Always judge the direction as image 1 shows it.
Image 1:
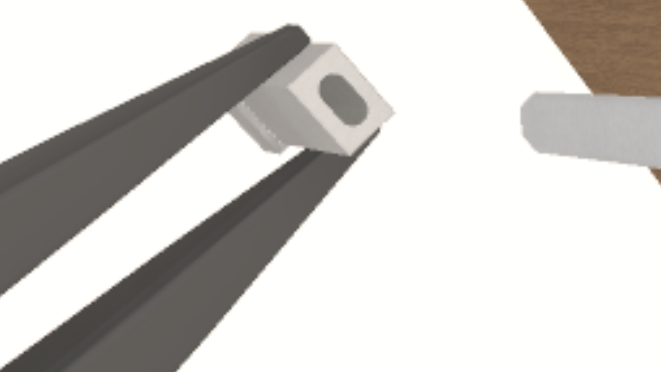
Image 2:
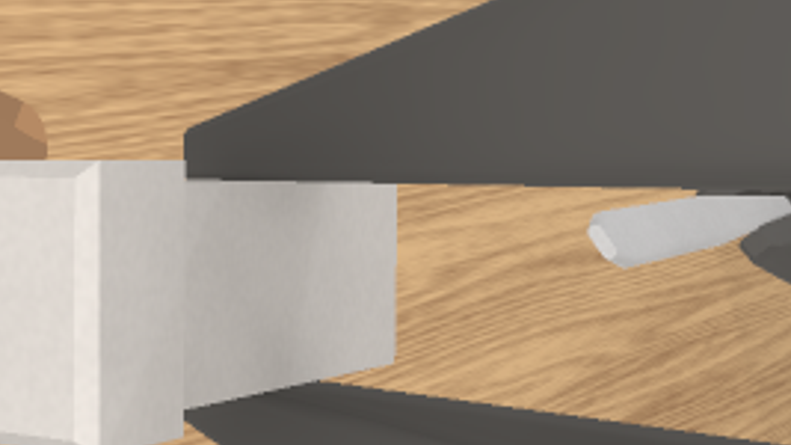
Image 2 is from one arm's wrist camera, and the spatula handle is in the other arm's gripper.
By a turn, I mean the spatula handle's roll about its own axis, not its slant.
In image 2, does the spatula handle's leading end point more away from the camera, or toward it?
toward

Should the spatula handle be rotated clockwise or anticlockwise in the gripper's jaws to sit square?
clockwise

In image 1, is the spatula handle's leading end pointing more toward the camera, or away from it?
away
